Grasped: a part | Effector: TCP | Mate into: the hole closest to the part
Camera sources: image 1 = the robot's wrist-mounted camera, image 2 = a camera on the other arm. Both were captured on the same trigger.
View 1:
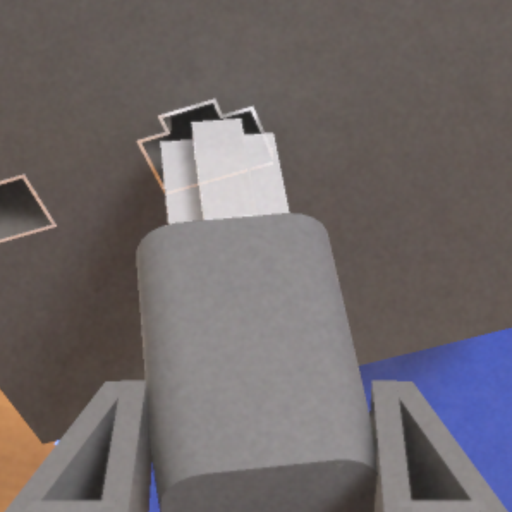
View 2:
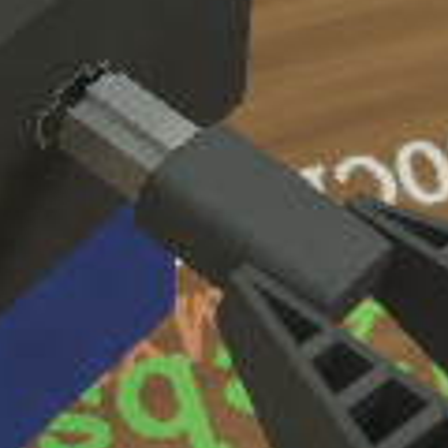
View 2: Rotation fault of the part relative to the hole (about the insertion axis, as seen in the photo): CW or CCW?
CW
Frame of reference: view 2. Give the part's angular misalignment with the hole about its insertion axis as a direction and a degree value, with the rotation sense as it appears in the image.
clockwise 18.7 deg
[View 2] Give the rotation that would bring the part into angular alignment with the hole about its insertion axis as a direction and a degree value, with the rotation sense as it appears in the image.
anticlockwise 18.7 deg
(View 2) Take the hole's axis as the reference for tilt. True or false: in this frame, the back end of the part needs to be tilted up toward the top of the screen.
False
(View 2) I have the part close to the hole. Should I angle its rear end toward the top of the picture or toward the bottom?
Bottom
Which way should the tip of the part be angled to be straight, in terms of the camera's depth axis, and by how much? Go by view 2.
Away from the camera, 4.3°
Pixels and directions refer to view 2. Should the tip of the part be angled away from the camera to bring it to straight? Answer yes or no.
yes
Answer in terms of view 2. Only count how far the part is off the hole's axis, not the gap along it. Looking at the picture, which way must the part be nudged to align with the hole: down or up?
Down
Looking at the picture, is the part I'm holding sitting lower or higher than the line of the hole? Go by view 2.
higher
